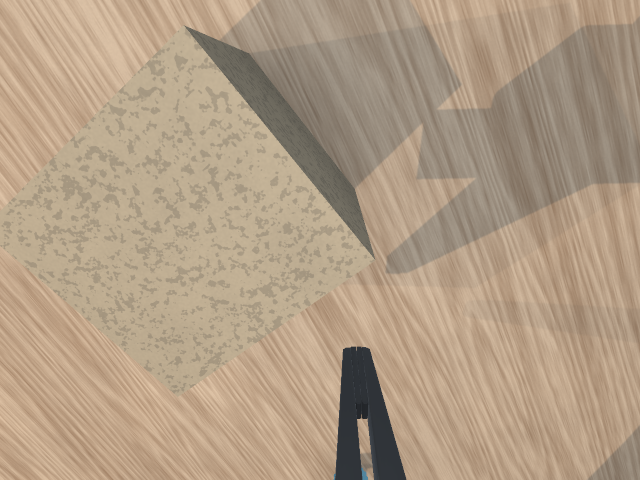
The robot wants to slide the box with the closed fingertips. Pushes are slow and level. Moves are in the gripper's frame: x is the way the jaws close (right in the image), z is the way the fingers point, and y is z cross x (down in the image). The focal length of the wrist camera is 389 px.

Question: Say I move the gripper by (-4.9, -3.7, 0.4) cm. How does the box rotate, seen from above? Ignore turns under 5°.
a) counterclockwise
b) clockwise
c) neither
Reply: b

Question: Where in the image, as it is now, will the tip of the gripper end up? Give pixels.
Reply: (217, 268)

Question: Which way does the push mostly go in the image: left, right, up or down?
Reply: left

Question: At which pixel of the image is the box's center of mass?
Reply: (217, 203)
